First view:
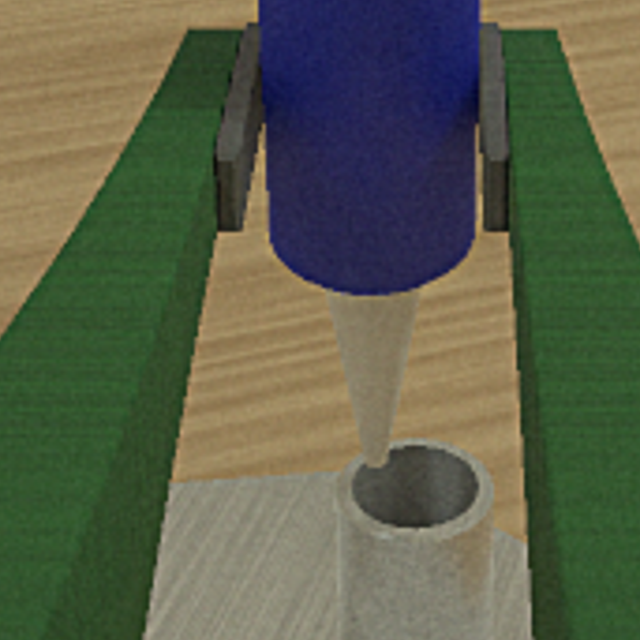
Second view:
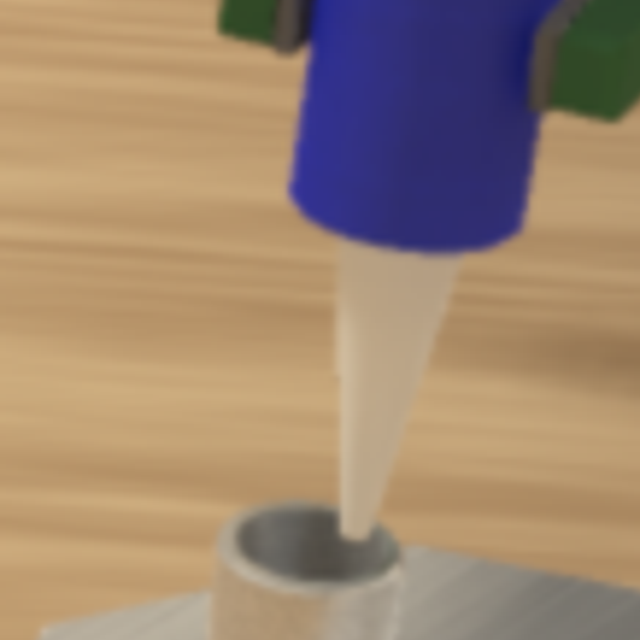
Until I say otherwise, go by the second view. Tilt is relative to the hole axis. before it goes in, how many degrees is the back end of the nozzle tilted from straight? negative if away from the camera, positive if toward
-7°
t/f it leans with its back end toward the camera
false
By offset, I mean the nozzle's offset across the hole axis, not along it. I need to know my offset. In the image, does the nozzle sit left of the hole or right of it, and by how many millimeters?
Right of it, 3.7 mm
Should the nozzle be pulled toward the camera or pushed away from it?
pushed
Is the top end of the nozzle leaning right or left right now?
Right
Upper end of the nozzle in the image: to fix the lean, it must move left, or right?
left
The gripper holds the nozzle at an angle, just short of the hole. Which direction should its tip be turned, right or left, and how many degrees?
Right, 2 degrees
